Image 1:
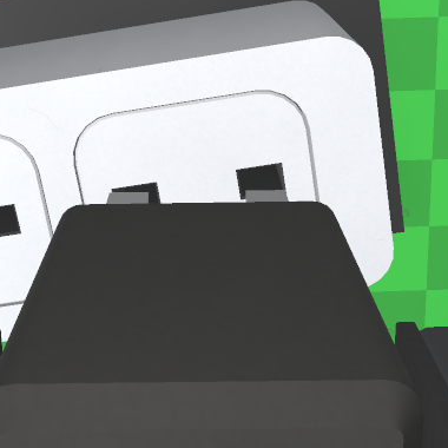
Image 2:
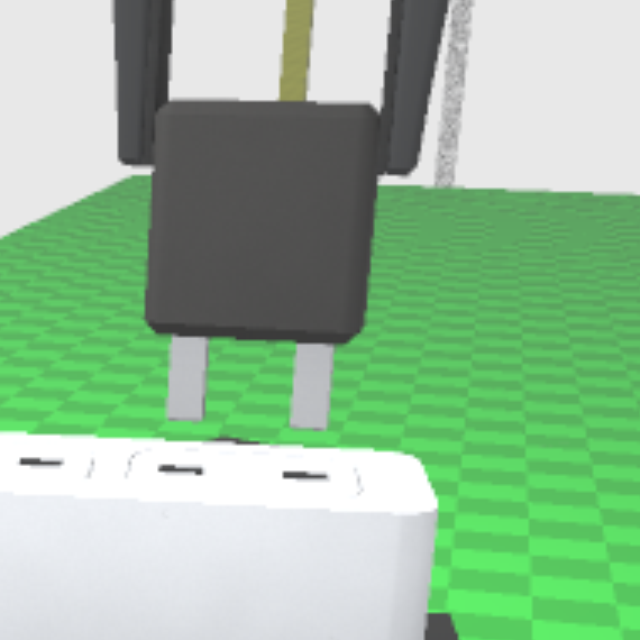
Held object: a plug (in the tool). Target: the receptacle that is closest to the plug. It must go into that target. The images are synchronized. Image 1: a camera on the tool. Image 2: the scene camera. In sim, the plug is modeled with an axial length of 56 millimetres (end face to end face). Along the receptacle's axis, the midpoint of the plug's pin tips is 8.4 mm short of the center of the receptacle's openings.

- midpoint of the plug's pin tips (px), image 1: [197, 201]
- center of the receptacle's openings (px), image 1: [198, 190]
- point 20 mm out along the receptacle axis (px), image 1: [200, 252]
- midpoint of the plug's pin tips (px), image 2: [246, 424]
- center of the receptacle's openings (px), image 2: [243, 472]
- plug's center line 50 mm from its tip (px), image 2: [267, 136]
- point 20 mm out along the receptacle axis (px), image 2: [251, 362]
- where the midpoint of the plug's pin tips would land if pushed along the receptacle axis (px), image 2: [243, 469]
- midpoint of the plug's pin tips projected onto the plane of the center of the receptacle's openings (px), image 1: [196, 179]
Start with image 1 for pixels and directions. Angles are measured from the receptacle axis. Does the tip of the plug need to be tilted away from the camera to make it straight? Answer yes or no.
no
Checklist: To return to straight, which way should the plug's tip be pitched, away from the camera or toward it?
The tip should be pitched 3° toward the camera.
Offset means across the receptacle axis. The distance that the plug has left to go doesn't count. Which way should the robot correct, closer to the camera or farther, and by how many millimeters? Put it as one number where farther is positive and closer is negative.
+2.2 mm
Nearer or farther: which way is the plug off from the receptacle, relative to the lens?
Nearer
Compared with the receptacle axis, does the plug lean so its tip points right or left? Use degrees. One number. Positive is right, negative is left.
0
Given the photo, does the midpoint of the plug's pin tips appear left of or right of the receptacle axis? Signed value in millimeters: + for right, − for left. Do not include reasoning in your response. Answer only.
-0.3
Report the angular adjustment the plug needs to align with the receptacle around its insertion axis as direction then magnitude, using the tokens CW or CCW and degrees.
CCW 8
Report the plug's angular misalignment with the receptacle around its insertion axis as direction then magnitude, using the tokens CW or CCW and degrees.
CW 8
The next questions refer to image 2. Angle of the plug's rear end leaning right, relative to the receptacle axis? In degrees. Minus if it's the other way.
0
